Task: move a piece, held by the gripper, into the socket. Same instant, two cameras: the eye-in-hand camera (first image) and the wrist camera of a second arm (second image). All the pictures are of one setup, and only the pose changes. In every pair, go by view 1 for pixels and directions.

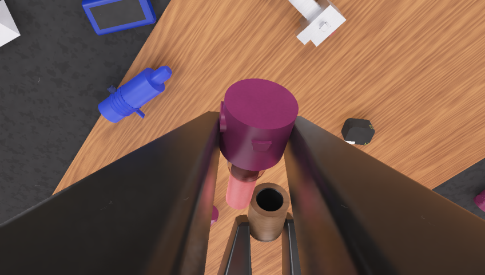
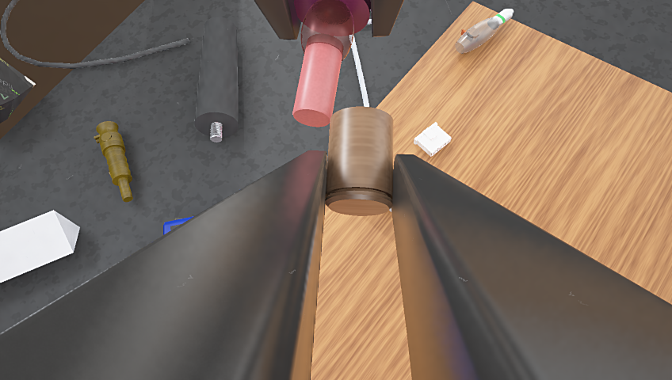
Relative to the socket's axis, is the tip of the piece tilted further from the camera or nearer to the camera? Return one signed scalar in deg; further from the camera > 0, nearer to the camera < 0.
-1
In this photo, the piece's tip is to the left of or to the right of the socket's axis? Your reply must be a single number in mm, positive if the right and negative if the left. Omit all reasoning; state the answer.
-13.3
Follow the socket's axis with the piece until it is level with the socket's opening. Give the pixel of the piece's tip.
(237, 199)

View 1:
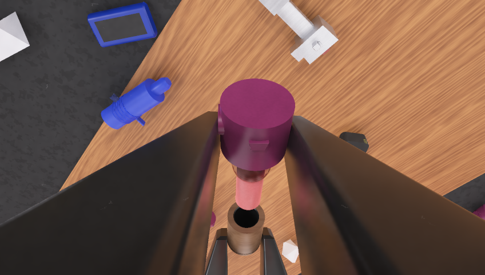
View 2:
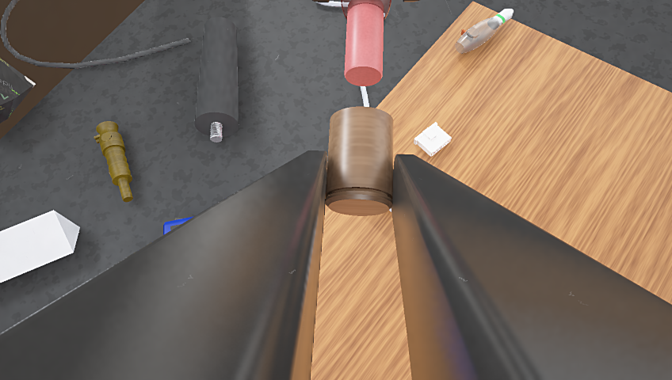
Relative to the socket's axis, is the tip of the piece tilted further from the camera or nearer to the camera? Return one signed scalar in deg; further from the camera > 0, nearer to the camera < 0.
0
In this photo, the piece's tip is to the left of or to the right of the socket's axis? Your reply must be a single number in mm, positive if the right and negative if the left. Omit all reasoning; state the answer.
0.0
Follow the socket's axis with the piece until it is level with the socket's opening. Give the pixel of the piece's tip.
(246, 216)
